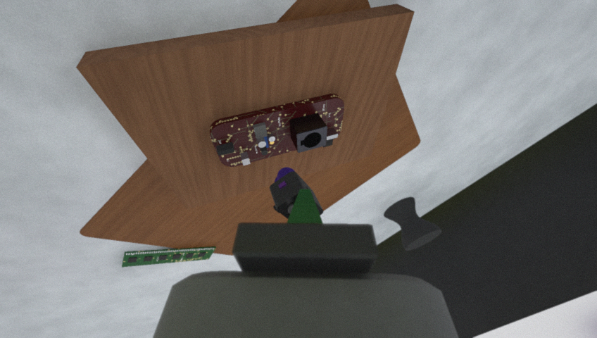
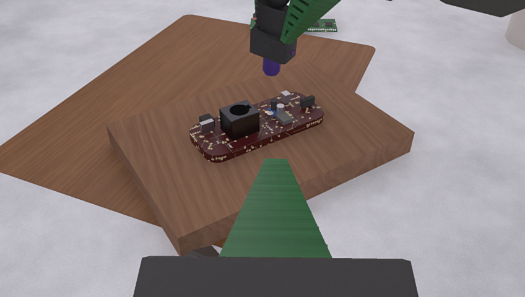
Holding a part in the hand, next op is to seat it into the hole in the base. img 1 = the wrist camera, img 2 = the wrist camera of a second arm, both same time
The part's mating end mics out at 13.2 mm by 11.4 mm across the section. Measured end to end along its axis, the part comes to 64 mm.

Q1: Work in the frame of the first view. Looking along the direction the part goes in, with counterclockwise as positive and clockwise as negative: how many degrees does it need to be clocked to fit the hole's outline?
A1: -26°
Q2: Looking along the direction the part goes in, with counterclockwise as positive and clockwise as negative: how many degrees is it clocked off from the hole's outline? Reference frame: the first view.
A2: 26°
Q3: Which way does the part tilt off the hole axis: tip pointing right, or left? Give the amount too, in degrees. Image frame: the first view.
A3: Left, 2 deg
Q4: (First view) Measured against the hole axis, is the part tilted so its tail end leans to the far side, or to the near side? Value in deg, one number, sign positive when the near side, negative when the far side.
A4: 5
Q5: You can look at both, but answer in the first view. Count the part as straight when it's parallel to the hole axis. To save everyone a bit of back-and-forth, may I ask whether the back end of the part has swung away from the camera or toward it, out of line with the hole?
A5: Toward
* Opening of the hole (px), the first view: (312, 140)
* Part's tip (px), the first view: (285, 172)
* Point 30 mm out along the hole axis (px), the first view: (331, 173)
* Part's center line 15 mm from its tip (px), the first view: (292, 190)
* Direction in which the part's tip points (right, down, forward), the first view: [-0.33, -0.64, 0.69]
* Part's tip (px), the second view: (271, 72)
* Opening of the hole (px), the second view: (239, 109)
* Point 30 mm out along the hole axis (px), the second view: (237, 68)
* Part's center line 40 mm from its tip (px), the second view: (275, 14)
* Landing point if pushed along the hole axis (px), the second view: (270, 97)
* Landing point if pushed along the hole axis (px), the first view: (276, 151)
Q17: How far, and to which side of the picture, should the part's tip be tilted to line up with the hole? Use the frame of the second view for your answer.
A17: 3° to the right
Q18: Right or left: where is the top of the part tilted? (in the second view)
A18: right
